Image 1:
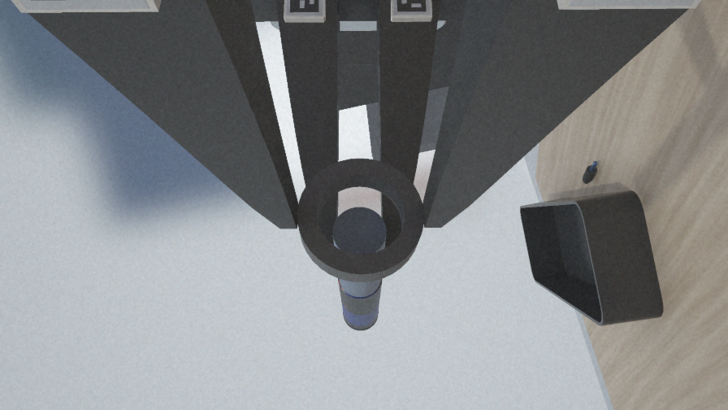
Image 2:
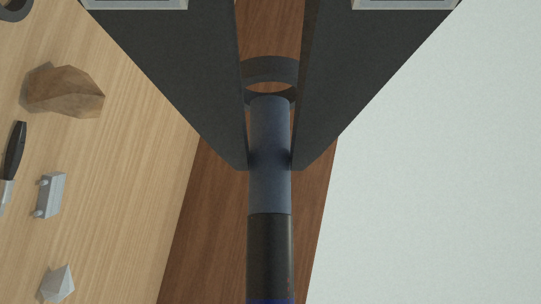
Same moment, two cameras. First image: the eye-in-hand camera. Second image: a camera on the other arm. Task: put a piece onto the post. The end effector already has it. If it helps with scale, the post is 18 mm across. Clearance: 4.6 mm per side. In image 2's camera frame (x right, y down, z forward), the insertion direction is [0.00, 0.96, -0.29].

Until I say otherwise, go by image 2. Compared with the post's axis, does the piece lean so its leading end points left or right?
right

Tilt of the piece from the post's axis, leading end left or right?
right

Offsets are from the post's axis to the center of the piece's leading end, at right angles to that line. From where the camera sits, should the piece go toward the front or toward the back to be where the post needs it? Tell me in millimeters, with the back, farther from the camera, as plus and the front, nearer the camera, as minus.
+1.3 mm

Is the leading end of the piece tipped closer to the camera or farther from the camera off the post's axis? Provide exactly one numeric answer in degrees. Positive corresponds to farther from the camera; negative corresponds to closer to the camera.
0
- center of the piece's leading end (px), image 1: (360, 223)
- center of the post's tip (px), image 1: (359, 231)
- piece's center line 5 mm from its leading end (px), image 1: (360, 217)
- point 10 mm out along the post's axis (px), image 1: (359, 219)
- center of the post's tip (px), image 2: (269, 103)
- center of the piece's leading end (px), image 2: (269, 96)
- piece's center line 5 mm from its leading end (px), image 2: (268, 86)
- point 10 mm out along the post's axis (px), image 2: (269, 84)
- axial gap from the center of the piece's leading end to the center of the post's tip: 3.3 mm
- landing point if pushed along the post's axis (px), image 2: (269, 102)
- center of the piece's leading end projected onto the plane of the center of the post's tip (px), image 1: (360, 227)

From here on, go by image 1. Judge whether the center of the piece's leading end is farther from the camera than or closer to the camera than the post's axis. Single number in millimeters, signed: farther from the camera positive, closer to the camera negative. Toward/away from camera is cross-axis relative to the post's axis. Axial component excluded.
1.3

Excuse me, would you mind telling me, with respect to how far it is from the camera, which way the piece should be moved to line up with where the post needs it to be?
Nearer the camera

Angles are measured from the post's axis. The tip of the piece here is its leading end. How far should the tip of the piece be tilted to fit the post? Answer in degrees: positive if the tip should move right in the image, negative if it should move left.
+2°

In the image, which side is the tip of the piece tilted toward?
Left
